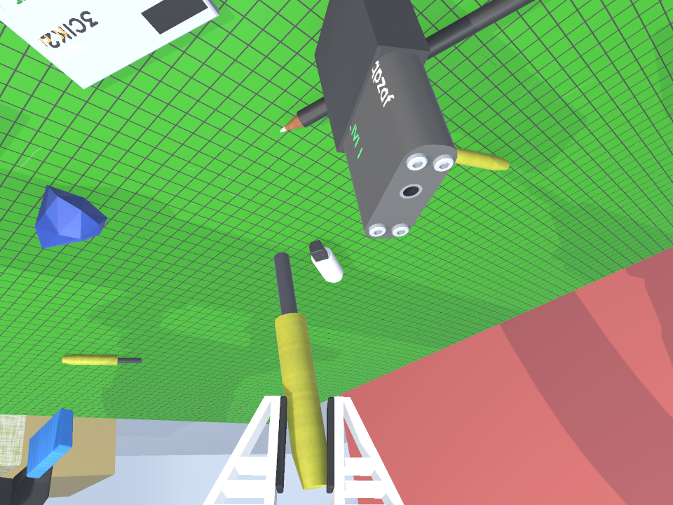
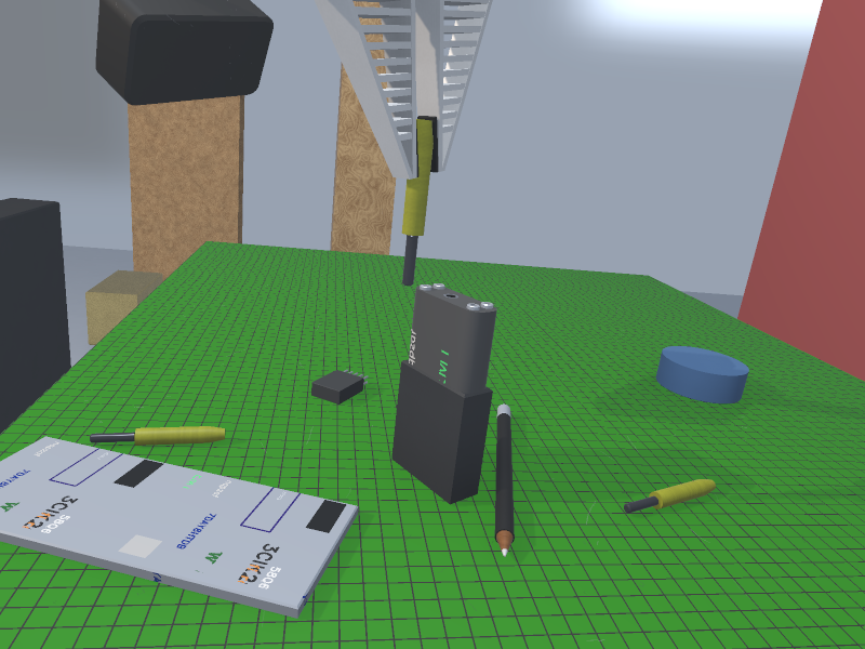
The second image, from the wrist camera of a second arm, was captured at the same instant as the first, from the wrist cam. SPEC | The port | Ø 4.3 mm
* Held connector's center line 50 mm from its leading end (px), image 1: [311, 460]
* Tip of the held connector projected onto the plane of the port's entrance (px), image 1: [276, 221]
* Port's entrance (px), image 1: [410, 191]

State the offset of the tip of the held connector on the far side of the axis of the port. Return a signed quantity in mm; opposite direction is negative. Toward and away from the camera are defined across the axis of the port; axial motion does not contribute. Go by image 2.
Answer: -32.4

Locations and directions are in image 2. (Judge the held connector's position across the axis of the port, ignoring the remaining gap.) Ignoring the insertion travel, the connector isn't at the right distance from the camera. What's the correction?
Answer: Move it farther from the camera.
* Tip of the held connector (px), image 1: [281, 254]
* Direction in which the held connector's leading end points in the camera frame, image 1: [-0.18, -0.85, 0.49]
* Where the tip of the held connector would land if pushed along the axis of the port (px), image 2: [404, 313]
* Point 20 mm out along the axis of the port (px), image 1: [431, 256]
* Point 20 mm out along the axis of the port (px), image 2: [456, 247]
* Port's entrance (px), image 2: [451, 296]
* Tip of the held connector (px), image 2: [407, 285]

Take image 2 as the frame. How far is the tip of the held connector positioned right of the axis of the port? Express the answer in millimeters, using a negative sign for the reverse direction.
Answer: -16.6

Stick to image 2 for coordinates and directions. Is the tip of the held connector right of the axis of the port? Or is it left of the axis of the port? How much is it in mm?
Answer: Left, 16.6 mm
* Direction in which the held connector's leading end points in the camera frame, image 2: [-0.11, 0.95, 0.30]
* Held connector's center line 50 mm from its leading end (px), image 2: [422, 136]

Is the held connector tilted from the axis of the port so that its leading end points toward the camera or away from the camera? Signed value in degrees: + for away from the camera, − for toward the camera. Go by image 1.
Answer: 0

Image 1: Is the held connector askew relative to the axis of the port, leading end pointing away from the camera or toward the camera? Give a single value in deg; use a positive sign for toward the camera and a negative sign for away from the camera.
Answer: 0
